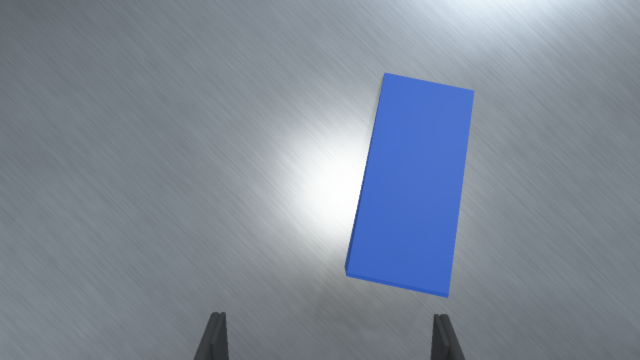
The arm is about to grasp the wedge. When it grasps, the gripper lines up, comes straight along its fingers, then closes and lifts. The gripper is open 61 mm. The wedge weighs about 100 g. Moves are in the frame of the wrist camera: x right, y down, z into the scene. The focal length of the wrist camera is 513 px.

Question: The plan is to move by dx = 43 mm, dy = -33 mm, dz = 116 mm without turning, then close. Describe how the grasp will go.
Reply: It's held firmly, and lifts cleanly.

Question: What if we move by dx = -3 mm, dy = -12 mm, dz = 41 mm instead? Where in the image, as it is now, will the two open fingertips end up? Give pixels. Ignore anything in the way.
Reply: [240, 279] and [400, 280]

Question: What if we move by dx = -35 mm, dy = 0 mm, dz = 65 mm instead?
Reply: [172, 295] and [314, 296]

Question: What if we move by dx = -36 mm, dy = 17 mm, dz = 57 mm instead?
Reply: [165, 339] and [312, 341]

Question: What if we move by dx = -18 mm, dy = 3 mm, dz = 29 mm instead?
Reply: [191, 326] and [362, 328]

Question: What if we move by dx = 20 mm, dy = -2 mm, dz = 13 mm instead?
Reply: [296, 324] and [484, 326]

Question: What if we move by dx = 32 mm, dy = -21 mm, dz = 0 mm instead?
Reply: [335, 274] and [539, 275]
